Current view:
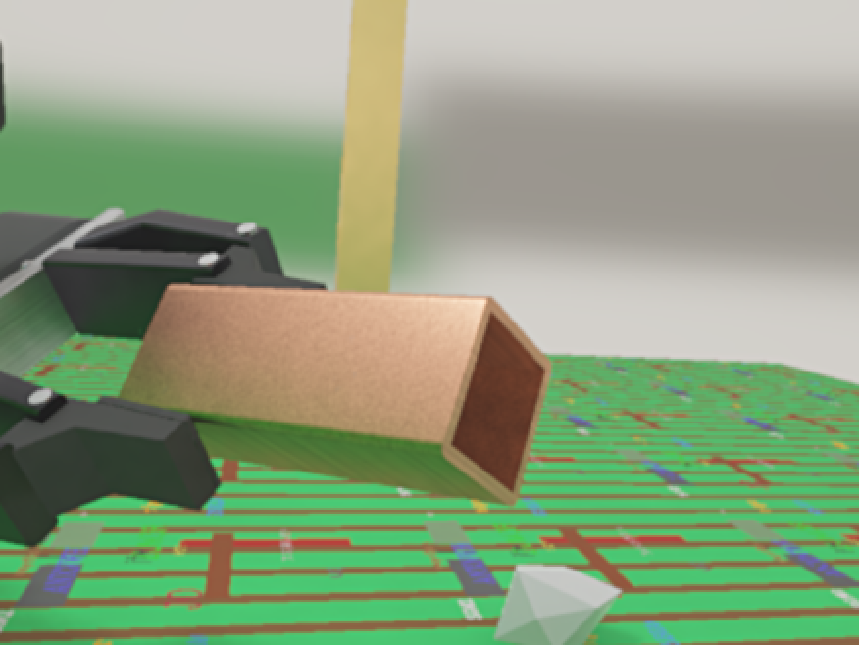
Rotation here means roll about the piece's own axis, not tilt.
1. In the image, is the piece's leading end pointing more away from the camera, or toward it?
toward
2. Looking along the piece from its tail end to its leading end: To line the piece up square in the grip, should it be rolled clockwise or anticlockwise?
anticlockwise
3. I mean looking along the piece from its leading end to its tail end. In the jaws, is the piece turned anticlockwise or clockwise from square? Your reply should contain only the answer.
anticlockwise
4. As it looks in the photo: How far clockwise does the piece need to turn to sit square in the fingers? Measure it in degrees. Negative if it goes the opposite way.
27
